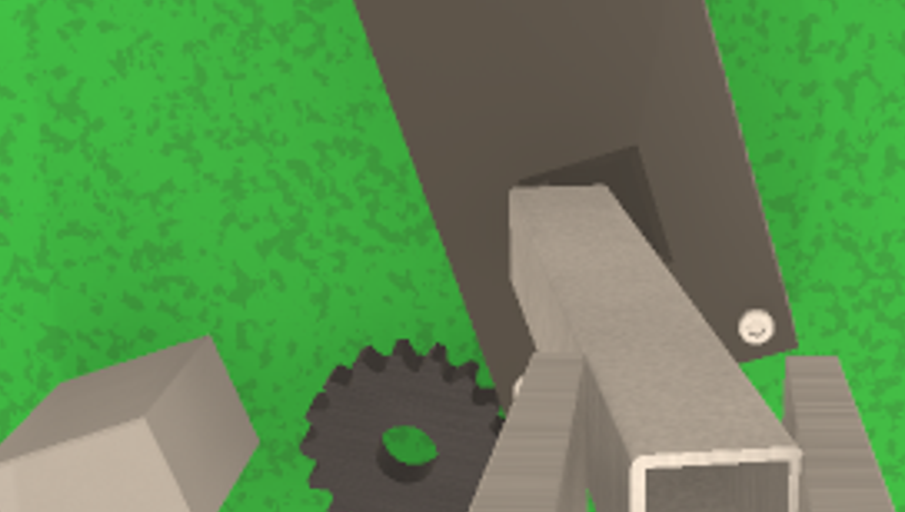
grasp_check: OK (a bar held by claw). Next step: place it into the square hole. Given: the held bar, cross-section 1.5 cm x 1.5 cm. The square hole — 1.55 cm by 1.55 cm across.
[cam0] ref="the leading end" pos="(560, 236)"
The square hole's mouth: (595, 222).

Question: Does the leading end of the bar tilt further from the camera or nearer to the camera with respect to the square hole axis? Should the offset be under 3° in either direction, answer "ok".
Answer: Further

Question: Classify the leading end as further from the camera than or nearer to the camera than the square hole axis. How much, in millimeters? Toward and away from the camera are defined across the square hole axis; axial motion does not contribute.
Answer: Further, 2.3 mm

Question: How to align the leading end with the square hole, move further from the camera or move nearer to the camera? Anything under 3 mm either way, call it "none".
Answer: none

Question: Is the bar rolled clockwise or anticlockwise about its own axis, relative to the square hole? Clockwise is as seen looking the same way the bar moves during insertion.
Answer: Clockwise

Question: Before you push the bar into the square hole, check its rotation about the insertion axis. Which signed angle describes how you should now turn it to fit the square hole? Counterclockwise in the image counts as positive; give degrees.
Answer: +17°

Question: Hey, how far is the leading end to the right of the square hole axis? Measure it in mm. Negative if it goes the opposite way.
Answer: -4.9

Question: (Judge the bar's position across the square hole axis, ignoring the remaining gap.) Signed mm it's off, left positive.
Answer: 4.9 mm

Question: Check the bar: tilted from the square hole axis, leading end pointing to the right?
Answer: No

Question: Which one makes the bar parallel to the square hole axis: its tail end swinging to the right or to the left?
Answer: Left

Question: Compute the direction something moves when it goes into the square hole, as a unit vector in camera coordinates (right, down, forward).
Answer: [0.01, -0.42, 0.91]

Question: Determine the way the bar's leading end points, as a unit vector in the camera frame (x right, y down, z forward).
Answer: [-0.17, -0.38, 0.91]

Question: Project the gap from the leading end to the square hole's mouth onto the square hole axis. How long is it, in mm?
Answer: 3.6 mm

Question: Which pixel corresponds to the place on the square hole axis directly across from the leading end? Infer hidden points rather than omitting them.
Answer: (594, 228)
